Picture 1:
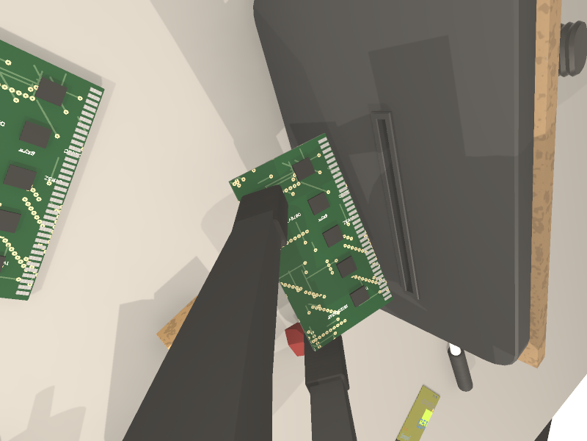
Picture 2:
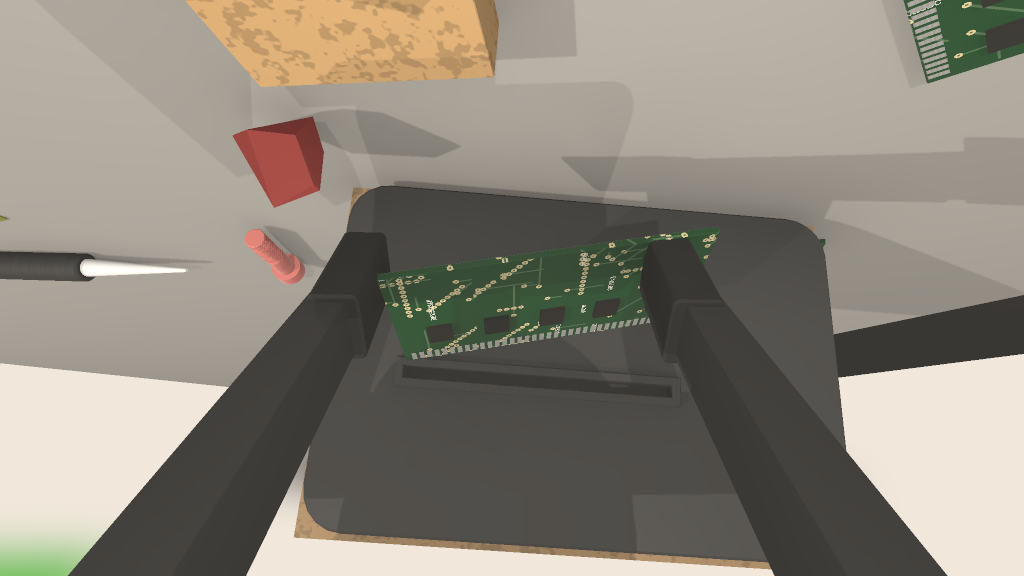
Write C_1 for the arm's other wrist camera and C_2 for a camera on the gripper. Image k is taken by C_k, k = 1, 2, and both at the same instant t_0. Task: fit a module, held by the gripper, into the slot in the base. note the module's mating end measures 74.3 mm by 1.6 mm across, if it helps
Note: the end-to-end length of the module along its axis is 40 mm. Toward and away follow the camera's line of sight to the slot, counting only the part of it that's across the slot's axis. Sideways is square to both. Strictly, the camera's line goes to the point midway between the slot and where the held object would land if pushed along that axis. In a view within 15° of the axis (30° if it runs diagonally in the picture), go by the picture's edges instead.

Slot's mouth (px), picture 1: (396, 216)
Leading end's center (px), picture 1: (361, 221)
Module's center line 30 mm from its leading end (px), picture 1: (296, 259)
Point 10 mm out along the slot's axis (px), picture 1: (380, 229)
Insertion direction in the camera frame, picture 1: [0.74, -0.49, 0.47]
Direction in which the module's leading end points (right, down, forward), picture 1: [0.85, -0.47, 0.24]
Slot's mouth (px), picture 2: (539, 381)
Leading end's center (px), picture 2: (543, 337)
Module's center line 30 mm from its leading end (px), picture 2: (550, 276)
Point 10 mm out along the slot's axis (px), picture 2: (542, 375)
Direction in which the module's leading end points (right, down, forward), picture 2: [0.00, 0.53, 0.85]
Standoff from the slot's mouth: 8.4 mm
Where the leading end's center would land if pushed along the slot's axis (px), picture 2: (540, 343)
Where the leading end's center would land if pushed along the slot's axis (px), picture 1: (374, 211)

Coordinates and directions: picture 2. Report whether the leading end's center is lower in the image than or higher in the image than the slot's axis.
Higher

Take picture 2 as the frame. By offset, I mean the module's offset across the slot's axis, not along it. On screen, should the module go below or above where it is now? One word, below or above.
below

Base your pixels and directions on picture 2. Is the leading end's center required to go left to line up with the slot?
Yes

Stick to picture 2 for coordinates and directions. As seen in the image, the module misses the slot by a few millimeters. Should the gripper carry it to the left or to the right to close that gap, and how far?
To the left, 0.6 mm

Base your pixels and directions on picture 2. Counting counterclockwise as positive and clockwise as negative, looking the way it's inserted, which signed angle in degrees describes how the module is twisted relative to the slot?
13°

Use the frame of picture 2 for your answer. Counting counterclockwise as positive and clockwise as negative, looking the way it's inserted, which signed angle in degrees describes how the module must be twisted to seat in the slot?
-13°

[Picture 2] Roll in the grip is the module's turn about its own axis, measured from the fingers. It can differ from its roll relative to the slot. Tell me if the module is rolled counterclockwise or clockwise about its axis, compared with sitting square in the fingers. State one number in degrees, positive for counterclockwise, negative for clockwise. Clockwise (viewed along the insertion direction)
11

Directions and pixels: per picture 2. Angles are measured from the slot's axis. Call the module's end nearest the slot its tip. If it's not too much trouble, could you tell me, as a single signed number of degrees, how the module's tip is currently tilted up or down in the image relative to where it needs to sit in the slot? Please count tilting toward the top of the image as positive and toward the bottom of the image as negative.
-15°

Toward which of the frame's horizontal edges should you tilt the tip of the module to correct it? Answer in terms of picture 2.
Toward the top edge

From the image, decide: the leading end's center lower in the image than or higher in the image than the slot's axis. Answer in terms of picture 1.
Higher

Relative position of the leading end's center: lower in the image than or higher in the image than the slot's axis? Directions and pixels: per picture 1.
Higher

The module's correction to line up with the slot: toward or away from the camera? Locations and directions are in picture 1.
Toward

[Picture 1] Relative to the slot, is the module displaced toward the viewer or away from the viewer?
Away from the viewer

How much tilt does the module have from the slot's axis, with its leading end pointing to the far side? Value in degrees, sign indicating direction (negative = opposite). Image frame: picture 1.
-13
